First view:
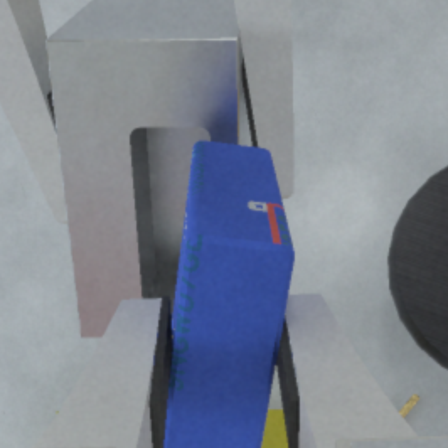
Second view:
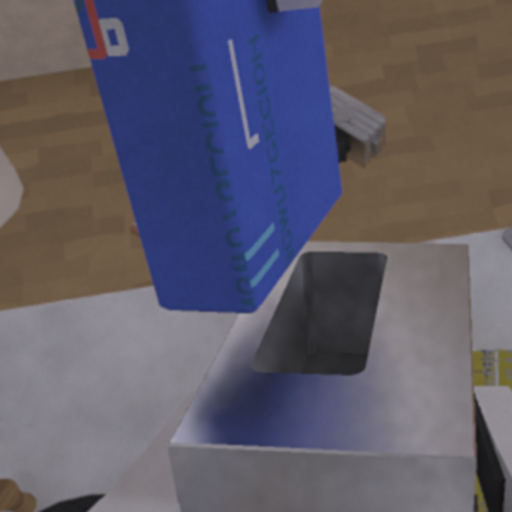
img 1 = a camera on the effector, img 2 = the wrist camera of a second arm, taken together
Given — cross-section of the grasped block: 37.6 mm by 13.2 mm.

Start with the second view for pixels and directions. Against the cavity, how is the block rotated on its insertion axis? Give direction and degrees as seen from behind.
Clockwise 8.8°
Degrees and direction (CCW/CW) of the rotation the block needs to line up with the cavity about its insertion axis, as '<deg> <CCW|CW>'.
8.8 CCW
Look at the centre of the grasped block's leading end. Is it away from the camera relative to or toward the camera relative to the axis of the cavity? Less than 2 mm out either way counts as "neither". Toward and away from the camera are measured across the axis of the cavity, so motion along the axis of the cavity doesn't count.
neither
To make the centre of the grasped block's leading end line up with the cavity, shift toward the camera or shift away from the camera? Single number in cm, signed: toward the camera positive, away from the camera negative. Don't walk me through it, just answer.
+0.2
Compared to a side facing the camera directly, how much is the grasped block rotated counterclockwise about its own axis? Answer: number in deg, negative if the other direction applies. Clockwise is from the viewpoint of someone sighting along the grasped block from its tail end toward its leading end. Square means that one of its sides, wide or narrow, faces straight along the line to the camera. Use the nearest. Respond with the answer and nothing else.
-25.3
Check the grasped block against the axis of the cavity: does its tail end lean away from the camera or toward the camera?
toward
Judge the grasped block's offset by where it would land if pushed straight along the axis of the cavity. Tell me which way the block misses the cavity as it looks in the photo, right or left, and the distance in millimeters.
Left, 9 millimeters
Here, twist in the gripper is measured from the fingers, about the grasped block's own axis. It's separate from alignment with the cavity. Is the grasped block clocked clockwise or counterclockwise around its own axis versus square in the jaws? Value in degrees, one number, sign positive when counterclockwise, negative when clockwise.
-9.0
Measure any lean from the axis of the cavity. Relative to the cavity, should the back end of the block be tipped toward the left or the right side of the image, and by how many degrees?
Toward the right side, 4.9 degrees
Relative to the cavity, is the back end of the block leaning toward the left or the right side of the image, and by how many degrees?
Toward the left side, 4.9 degrees
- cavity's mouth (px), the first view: (174, 228)
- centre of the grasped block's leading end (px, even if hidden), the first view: (218, 247)
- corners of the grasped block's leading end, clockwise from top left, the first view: (197, 143), (267, 151), (237, 341), (174, 334)
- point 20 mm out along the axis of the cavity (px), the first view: (161, 278)
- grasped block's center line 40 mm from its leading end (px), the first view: (221, 359)
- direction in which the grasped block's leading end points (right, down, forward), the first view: [-0.03, -0.40, 0.91]
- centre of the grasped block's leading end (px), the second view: (262, 246)
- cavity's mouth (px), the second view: (327, 303)
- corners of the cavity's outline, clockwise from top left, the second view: (301, 251), (388, 252), (364, 376), (247, 371)
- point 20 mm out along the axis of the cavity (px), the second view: (321, 164)
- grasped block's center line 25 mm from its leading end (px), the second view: (226, 56)
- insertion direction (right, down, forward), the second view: [0.03, 0.86, 0.51]
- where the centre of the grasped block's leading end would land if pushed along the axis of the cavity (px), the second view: (267, 303)
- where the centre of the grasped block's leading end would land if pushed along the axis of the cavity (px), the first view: (221, 227)
